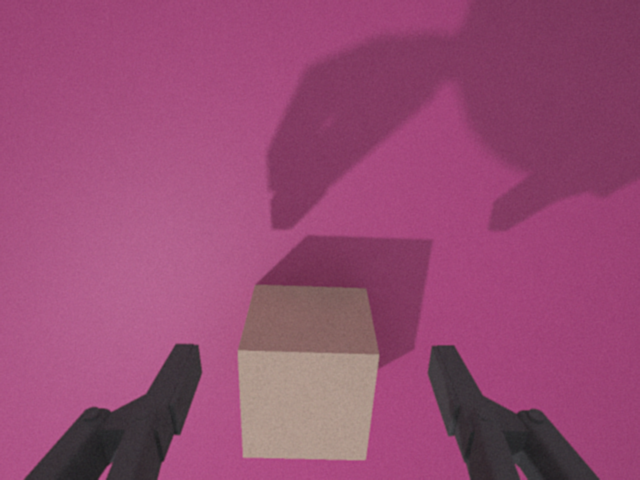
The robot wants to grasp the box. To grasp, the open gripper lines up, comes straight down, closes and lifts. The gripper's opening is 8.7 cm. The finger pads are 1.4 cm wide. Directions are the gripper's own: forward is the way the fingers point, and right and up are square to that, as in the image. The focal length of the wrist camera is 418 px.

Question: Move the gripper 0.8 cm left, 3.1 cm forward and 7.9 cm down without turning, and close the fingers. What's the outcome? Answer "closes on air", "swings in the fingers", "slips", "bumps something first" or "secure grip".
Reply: closes on air
